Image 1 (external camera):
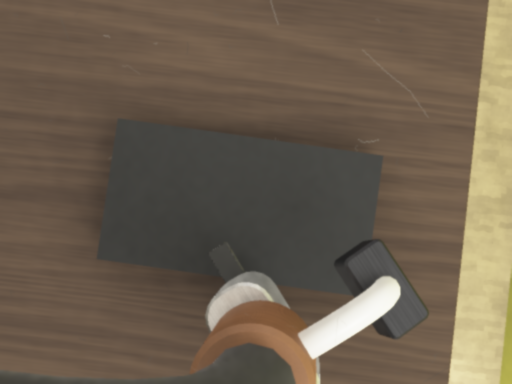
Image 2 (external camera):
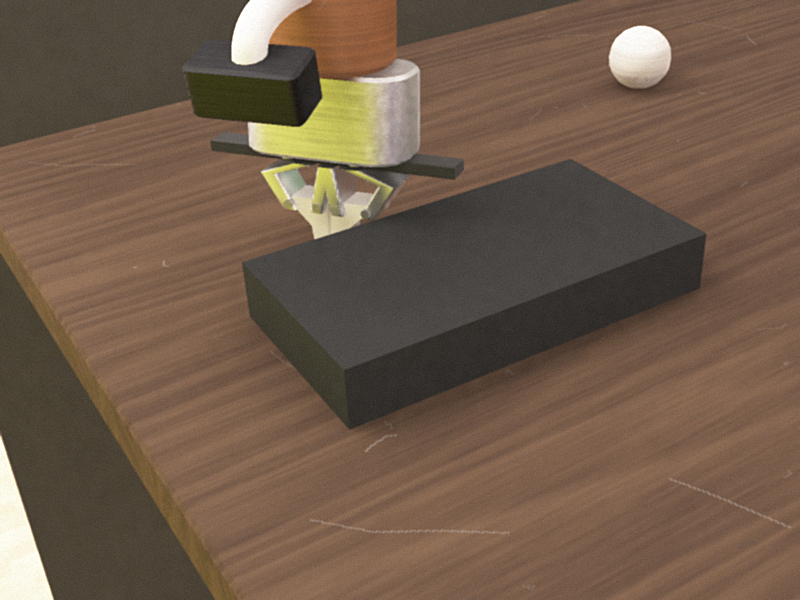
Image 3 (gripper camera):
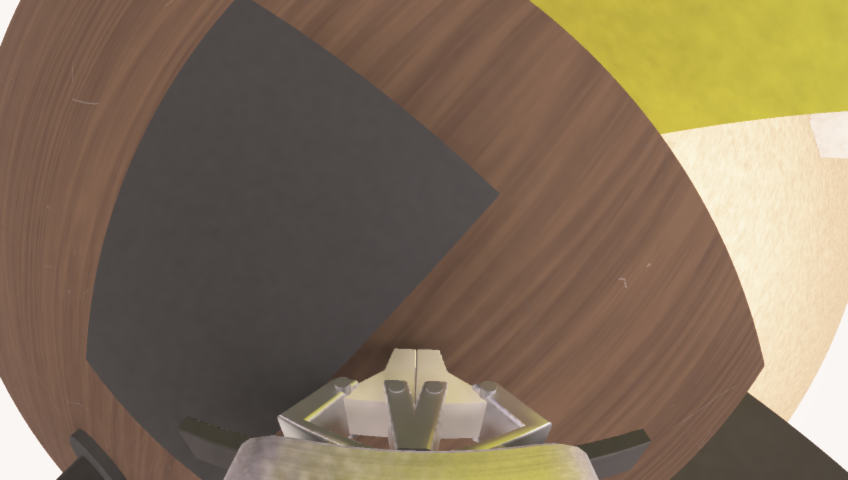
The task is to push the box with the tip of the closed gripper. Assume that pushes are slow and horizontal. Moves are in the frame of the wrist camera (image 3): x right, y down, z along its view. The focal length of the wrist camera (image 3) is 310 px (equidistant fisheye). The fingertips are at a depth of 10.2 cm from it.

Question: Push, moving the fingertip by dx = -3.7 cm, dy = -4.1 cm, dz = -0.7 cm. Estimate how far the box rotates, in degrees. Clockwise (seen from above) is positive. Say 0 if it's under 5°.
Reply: -26

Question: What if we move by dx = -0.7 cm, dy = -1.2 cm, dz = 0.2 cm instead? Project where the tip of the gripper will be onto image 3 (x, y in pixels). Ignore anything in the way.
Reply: (396, 332)
